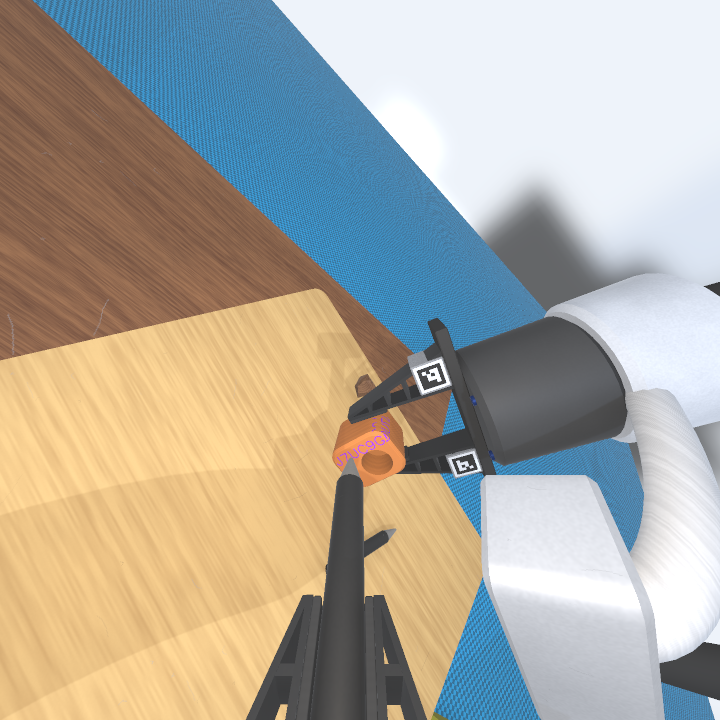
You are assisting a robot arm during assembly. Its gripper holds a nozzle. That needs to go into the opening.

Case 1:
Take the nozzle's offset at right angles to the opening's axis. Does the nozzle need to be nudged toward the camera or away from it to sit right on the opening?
Away from it
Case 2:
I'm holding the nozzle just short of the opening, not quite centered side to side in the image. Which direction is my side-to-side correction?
Rightward.
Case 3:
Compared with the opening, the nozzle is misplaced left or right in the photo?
Left
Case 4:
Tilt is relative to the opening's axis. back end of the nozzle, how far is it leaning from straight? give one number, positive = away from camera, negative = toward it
-3°
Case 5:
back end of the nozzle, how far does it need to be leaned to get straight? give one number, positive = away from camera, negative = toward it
+3°
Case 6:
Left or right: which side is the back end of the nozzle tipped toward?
Right
